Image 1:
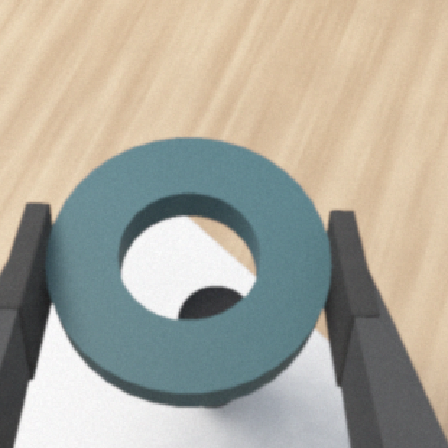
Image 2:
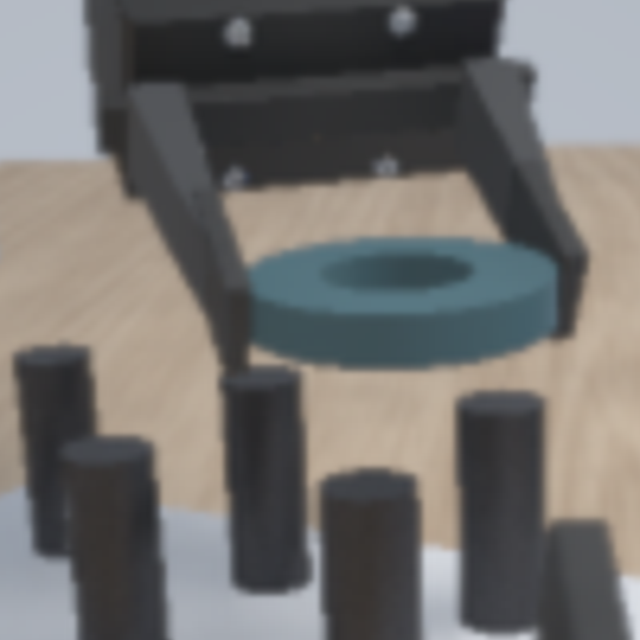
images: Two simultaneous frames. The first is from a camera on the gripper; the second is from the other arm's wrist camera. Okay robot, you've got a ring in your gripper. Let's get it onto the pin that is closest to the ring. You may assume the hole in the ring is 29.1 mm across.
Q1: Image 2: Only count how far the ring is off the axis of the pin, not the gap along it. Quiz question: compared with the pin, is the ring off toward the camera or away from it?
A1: Away from it

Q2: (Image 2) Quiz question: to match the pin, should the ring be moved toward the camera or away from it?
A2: Toward it

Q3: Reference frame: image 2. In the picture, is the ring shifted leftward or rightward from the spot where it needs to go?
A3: It's shifted rightward.

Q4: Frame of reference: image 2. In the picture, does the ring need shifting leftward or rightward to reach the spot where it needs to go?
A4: It needs shifting leftward.

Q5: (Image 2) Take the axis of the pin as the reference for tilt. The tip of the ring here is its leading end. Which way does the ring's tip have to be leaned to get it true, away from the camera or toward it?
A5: Toward

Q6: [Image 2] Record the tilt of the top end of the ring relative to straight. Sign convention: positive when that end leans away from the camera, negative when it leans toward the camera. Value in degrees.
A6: -2°

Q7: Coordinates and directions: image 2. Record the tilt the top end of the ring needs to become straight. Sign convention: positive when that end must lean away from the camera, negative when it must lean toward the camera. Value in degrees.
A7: 2°
